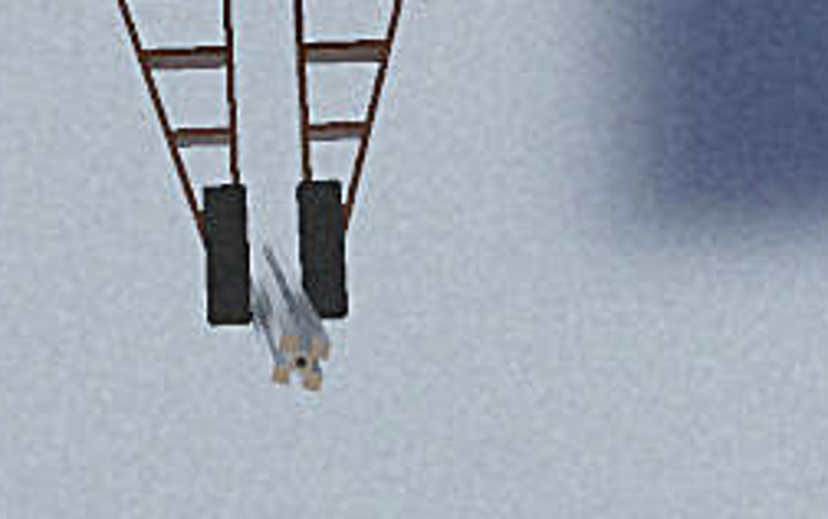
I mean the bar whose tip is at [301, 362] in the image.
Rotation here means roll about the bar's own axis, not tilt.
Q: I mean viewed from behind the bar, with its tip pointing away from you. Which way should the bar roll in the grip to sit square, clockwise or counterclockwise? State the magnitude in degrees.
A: 16° clockwise
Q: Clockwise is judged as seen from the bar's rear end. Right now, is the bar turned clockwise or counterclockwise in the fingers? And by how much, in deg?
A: 16° counterclockwise
